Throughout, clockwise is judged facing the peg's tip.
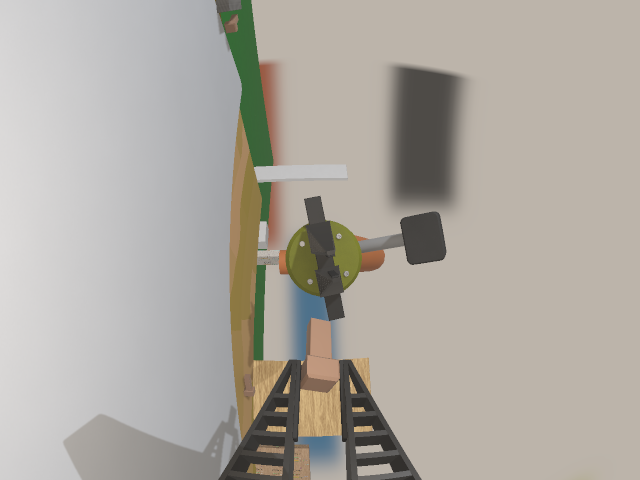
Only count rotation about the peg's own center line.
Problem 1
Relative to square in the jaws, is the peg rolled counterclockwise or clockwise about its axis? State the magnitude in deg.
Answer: 18° counterclockwise
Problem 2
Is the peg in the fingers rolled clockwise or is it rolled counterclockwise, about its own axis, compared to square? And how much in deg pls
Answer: 18° counterclockwise
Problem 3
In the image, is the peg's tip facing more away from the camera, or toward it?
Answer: Away
